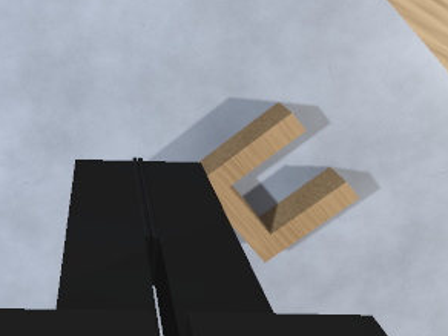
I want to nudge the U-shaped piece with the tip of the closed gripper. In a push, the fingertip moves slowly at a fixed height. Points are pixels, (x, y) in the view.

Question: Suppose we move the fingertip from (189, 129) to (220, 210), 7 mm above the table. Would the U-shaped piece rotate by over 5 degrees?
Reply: Yes

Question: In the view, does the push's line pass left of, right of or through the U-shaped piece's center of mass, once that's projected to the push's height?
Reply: Left of it

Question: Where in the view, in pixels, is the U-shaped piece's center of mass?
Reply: (263, 189)

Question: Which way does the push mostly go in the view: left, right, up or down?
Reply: down
